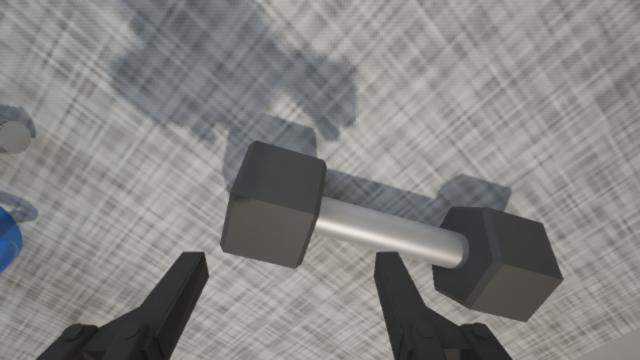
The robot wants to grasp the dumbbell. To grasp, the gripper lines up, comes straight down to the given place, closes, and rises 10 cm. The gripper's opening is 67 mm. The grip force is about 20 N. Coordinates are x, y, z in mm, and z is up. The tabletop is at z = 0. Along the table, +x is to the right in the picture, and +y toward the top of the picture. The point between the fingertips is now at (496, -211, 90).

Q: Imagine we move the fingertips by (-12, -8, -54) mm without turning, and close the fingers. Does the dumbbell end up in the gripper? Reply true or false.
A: false

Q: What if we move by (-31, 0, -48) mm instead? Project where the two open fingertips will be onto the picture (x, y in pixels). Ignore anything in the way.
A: (182, 204) and (303, 204)

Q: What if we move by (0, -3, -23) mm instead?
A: (225, 236) and (365, 236)
